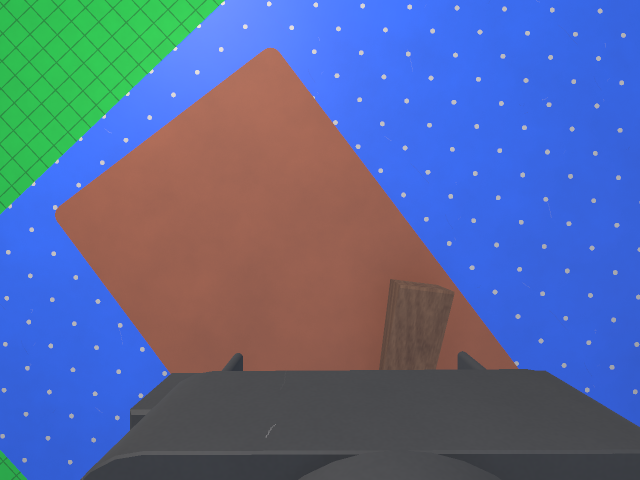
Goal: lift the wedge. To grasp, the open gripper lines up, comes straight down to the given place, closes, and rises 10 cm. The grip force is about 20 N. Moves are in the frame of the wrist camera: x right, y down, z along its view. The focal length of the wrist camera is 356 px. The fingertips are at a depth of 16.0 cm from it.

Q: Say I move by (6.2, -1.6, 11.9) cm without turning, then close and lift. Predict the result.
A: It's held firmly, and lifts cleanly.

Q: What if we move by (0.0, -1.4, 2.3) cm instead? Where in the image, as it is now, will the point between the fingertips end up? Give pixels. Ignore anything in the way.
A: (345, 323)

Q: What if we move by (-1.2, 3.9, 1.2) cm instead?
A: (322, 438)

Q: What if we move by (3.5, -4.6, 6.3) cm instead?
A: (397, 257)

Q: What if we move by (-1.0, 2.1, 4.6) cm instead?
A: (326, 374)
